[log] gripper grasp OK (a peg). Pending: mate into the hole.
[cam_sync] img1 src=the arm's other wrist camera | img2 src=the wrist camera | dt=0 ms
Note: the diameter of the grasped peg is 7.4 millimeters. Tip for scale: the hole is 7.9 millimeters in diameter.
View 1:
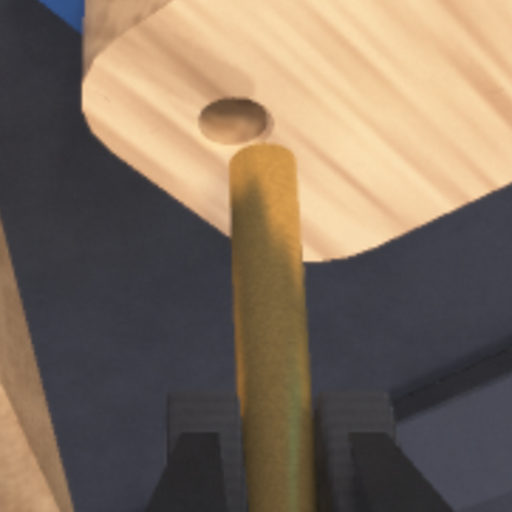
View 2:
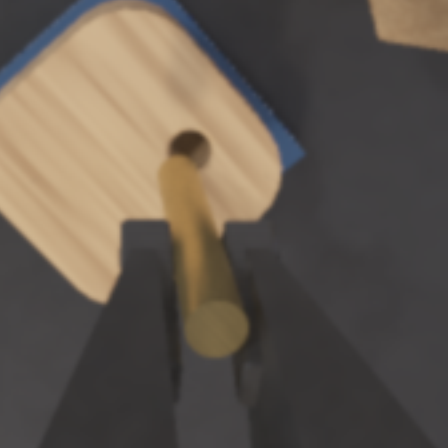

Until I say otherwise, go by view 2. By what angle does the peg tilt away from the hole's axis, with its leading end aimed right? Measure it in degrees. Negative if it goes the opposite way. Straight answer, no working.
0
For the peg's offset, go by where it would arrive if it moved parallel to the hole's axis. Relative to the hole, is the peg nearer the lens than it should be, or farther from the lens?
Farther
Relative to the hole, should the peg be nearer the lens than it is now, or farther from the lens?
Nearer
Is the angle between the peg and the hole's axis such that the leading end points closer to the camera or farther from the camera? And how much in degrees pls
0 degrees
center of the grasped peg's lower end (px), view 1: (262, 165)
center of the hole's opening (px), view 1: (232, 126)
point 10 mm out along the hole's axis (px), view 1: (235, 197)
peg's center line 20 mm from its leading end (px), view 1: (270, 322)
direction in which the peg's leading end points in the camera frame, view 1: [0.00, -0.90, 0.44]
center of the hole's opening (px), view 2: (190, 151)
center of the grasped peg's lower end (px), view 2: (178, 175)
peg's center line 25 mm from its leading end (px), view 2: (191, 226)
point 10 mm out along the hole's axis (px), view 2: (196, 167)
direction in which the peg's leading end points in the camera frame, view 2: [0.00, -0.41, 0.91]
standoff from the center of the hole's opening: 0.008 m
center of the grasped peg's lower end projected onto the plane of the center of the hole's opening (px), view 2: (175, 163)
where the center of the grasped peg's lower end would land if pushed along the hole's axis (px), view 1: (259, 111)
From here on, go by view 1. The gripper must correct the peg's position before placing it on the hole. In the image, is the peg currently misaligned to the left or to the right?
To the right
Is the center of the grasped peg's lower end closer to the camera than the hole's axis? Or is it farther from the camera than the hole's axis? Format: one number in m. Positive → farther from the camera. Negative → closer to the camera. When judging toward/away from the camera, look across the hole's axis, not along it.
-0.002
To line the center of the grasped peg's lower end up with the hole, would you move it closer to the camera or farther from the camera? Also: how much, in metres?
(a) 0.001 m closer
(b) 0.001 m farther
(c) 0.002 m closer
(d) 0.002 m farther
d
